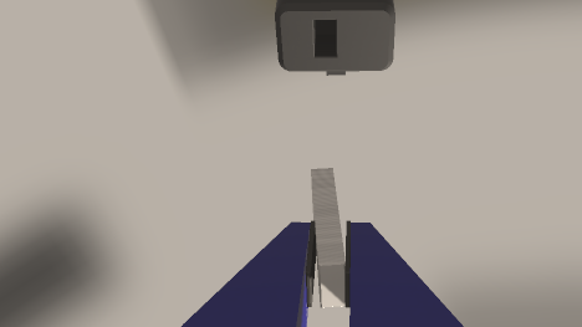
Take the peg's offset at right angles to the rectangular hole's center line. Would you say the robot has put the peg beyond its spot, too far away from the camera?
Yes
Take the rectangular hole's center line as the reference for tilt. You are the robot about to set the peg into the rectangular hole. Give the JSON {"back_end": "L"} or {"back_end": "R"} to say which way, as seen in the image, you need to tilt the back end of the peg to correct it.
{"back_end": "L"}
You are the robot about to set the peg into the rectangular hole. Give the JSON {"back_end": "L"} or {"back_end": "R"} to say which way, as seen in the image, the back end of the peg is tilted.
{"back_end": "R"}
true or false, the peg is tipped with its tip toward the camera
false
